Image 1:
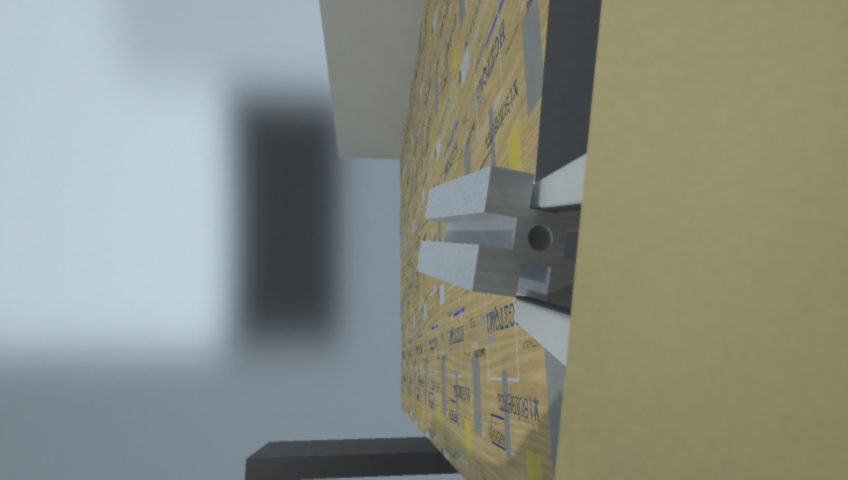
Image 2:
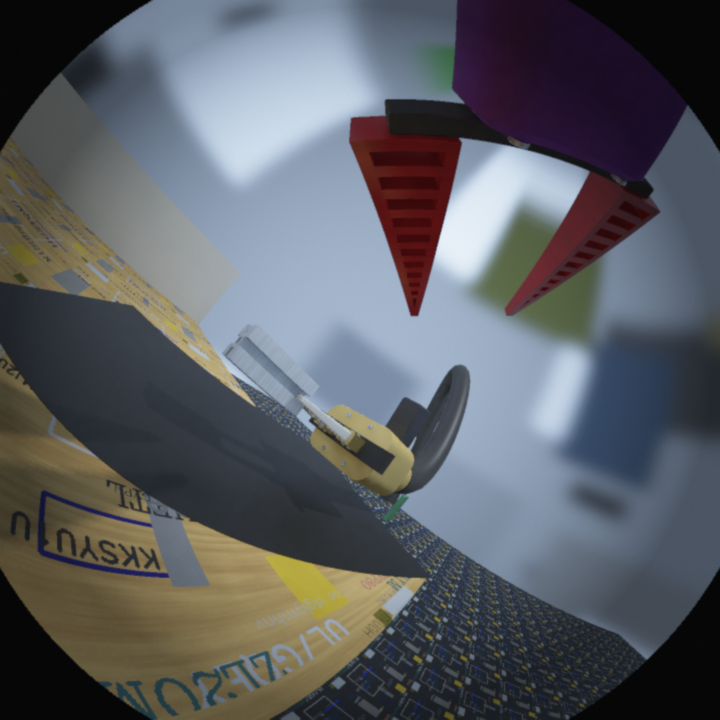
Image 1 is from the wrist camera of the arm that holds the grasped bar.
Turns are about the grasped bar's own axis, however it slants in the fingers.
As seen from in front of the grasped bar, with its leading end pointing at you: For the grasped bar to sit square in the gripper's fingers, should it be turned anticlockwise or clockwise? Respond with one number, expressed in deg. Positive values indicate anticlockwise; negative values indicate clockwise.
-3
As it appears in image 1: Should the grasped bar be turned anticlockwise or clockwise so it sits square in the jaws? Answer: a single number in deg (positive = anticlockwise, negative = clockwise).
3
